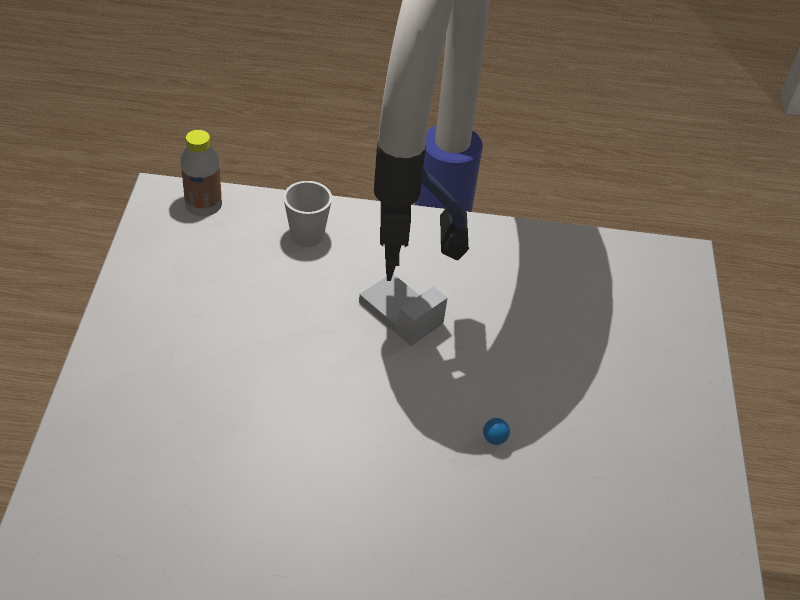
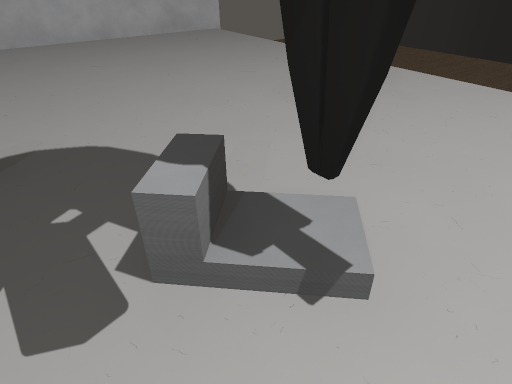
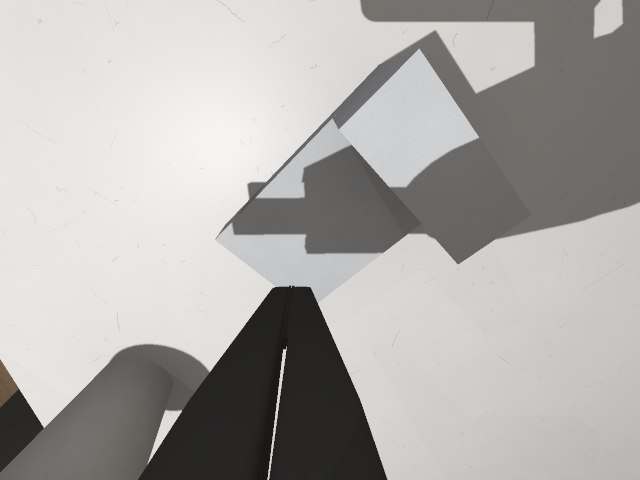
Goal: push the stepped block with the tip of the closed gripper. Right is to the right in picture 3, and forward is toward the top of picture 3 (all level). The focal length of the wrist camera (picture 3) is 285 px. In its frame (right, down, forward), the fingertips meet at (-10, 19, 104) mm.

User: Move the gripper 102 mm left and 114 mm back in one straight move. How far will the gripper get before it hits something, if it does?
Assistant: About 114 mm

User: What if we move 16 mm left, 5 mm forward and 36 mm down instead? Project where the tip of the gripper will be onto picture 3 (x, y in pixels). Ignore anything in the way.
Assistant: (264, 234)

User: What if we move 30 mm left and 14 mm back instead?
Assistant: (215, 320)

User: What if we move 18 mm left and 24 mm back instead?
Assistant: (249, 338)

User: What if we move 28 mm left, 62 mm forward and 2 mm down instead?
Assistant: (177, 99)
